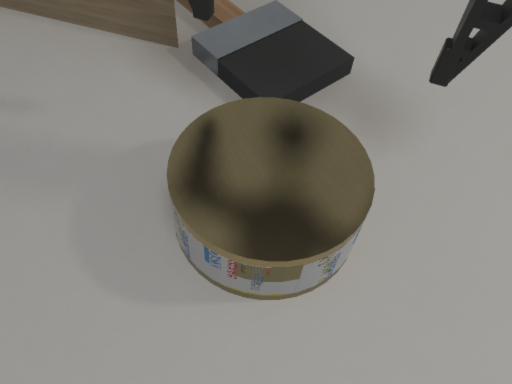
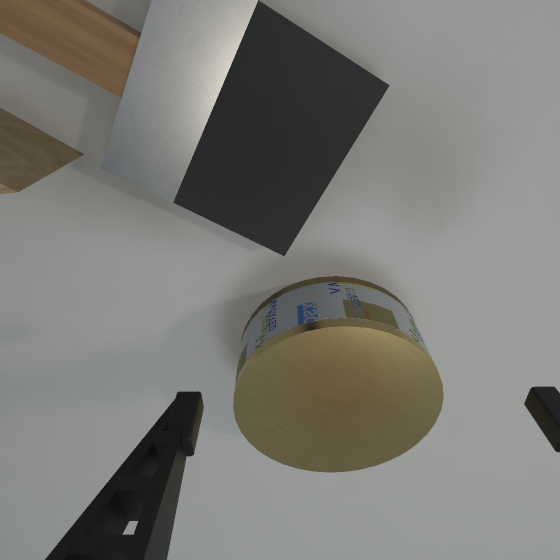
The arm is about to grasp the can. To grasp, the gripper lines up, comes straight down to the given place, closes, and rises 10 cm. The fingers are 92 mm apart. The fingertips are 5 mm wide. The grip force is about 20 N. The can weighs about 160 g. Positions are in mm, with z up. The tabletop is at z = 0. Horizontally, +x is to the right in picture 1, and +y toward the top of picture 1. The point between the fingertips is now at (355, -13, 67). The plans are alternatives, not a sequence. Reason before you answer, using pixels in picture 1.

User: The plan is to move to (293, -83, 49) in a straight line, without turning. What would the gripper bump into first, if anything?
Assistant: Path of the gripper's tip: (316, 46) to (143, 209)
Height above the table: 67 mm to 49 mm
Nothing is in the way.
Answer: Nothing

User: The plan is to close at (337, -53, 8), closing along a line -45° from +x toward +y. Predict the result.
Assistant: Open fingertips: (196, 151) and (342, 274)
Their height above the table: 8 mm
Way in: clear.
The fingers overlap it by 27 mm from their tips.
Width at the pads: 84 mm
Once gripped, the pads press on it head-on.
Weight: about 160 g
Center of mass: (268, 193), 2 mm horizontally from the middle of where it's gripped
The pads can hold that.
Answer: It's held firmly, and lifts cleanly.

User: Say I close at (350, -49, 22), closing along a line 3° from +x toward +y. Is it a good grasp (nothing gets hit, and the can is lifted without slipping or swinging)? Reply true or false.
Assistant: Open fingertips: (189, 184) and (397, 182)
Their height above the table: 22 mm
Way in: a finger hits the can at (184, 170).
Answer: false
